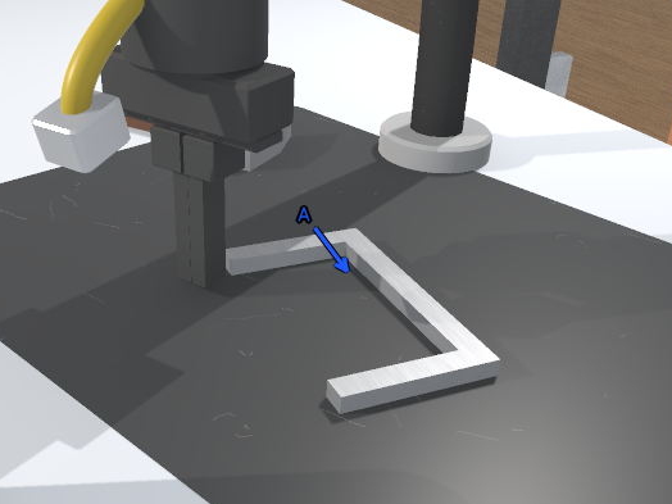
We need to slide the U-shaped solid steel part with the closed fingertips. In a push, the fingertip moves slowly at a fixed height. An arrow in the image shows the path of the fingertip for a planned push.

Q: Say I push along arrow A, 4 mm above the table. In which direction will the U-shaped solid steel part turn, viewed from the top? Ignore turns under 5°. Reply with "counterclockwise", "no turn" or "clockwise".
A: no turn
